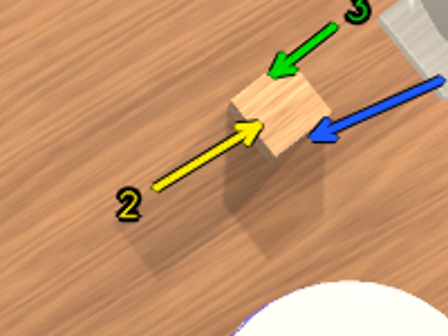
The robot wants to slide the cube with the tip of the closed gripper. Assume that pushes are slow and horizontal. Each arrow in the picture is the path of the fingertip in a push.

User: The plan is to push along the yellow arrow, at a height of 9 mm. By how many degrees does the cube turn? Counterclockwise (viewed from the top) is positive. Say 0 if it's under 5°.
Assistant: 0
